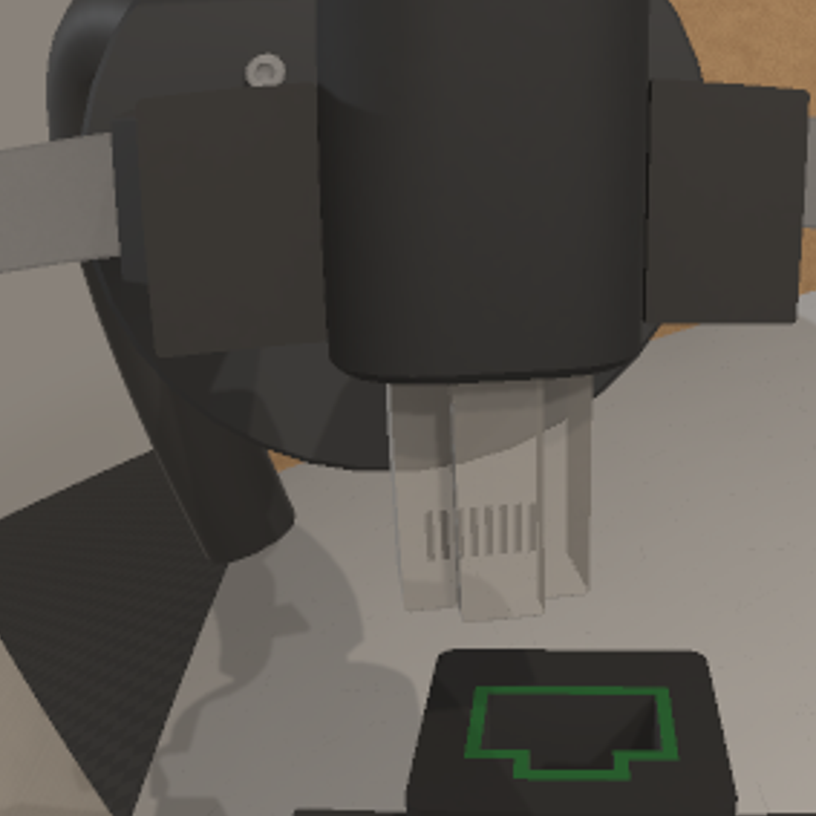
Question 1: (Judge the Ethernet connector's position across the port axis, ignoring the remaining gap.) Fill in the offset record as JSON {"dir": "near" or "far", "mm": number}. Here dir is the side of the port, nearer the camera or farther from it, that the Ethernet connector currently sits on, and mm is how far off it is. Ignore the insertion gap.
{"dir": "far", "mm": 1}
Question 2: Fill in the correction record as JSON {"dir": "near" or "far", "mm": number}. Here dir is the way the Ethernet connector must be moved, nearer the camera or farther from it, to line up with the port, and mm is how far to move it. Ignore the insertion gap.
{"dir": "near", "mm": 1}
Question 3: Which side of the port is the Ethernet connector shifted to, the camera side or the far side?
The far side, 1 mm.
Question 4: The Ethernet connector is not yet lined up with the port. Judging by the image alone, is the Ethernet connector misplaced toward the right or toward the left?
Toward the left
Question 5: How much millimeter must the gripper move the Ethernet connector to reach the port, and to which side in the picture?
5 mm to the right
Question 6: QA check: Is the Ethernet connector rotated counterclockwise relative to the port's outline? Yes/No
Yes
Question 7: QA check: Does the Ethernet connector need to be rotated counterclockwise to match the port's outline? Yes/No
No
